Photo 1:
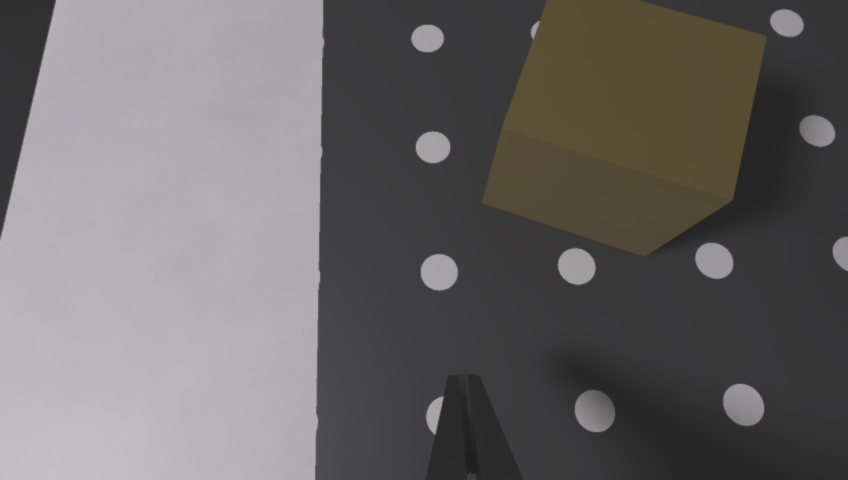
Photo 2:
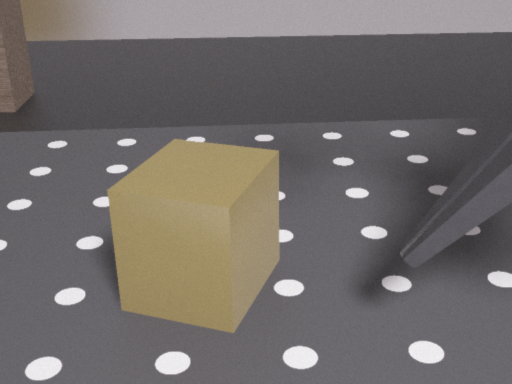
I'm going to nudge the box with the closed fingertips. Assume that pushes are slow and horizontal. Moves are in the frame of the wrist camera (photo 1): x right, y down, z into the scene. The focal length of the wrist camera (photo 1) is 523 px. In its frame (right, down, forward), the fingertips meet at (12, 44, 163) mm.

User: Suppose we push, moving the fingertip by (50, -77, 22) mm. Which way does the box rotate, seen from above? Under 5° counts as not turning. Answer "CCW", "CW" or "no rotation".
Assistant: no rotation

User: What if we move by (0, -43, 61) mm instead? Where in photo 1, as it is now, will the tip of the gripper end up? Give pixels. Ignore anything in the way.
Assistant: (452, 243)

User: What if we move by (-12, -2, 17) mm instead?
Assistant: (424, 362)

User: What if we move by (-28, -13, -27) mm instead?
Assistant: (363, 358)
